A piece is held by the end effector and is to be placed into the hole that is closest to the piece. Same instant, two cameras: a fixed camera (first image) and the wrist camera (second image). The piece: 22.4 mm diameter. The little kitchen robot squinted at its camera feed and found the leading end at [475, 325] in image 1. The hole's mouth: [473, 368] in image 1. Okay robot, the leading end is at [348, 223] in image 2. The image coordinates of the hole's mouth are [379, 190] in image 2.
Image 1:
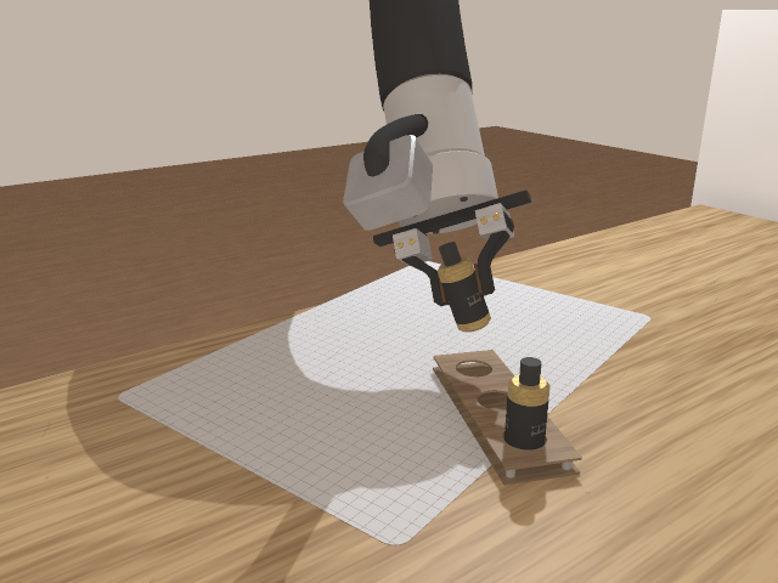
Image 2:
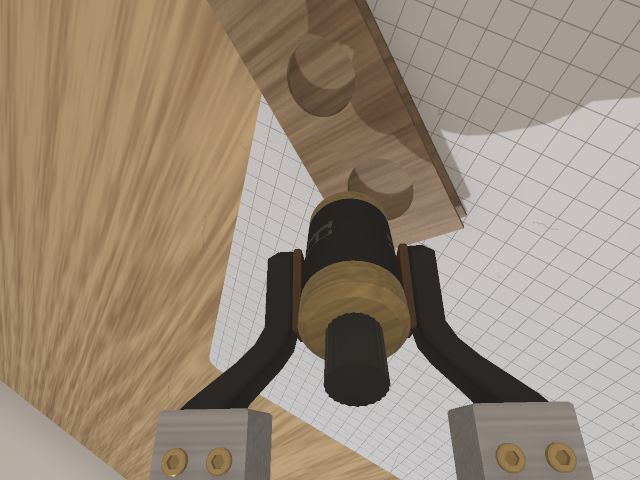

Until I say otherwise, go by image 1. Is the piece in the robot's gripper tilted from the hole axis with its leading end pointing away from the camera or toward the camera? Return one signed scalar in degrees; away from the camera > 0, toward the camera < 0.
-2

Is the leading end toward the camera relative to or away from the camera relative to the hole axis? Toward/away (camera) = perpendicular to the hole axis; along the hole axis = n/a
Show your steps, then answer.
Image 1: leading end at [475, 325], hole at [473, 368]
Image 2: leading end at [348, 223], hole at [379, 190]
Let g be the gap along the axis, d the offset away from image 1's camera, and s the offset to the right in image 1
s ≈ -0.5 mm
In image 1 it looks 27.4 mm out along the axis: 0.89 g + 0.46 d = 27.4
In image 2 it looks -2.2 mm across the axis (right is positive): 0.61 d - 0.79 s = -2.2
Solving: g = 33.0 mm, d = -4.3 mm
Answer: Toward

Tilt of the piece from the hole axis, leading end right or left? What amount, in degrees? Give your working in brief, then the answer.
Leading end at [475, 325]
50 mm back along its center line: [450, 255]
If it were straight, that would be at [479, 252]
The difference has a component of 28.7 px left
At about 1.61 px/mm, that's 28.7 / 1.61 = 17.8 mm
Its rear end leans asin(17.8 / 50) = 21° that way, so its leading end points right
Answer: Right, 21°
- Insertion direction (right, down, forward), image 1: [-0.01, 0.93, 0.37]
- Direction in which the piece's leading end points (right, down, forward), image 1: [0.34, 0.90, 0.27]
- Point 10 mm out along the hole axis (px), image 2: [371, 202]
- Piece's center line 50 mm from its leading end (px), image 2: [355, 355]
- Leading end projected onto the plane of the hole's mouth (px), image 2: [379, 179]
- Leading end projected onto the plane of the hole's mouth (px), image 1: [473, 371]
